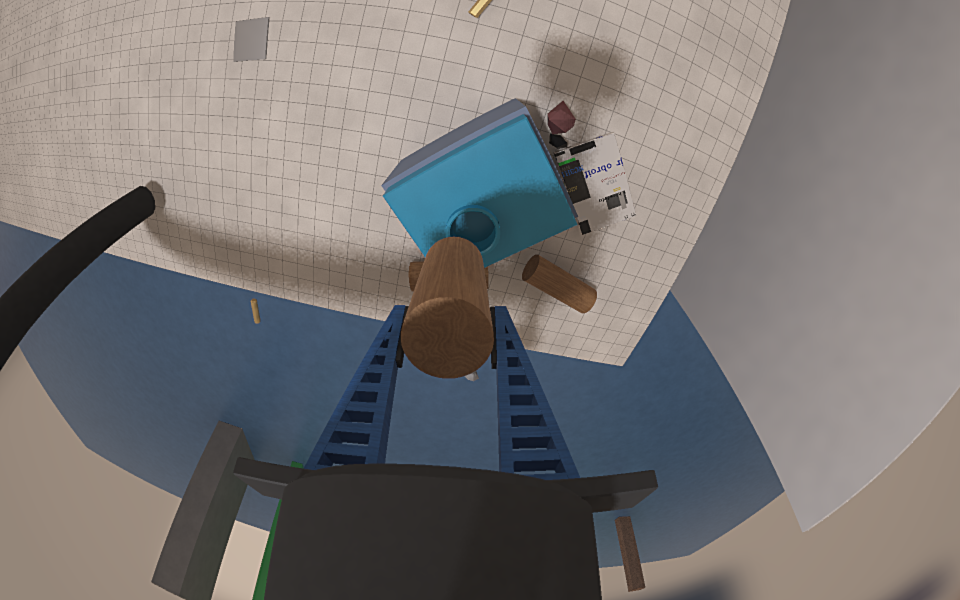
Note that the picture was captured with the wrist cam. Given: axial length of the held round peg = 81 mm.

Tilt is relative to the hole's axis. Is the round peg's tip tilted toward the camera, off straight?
No.
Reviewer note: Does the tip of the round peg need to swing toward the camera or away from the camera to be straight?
The tip needs to swing 11.9° toward the camera.
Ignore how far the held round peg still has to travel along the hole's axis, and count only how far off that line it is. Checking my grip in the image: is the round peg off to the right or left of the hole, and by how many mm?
Left, 10 mm
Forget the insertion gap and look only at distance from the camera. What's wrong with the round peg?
Too close to the camera.
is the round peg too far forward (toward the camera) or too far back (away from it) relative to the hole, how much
too far forward, 13 mm
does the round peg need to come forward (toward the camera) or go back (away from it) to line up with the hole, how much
back, 13 mm
